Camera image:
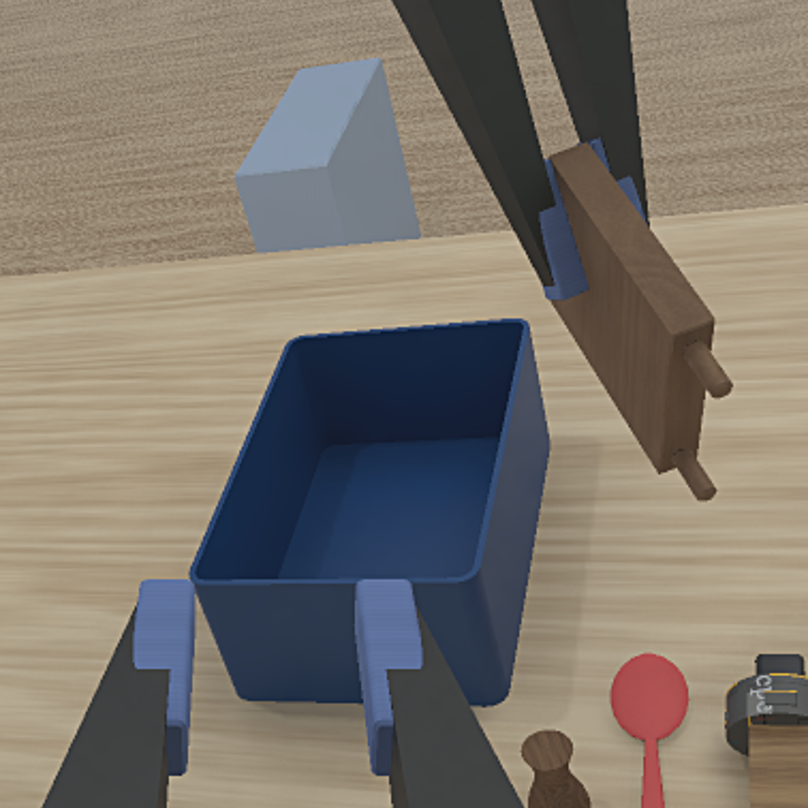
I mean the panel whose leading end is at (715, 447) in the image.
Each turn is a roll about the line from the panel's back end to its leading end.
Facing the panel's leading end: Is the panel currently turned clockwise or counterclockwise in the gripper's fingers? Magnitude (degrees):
counterclockwise, 6°

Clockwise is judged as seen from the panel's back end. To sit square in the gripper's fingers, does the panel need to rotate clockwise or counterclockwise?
counterclockwise

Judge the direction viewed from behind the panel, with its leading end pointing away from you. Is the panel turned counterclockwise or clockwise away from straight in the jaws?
clockwise
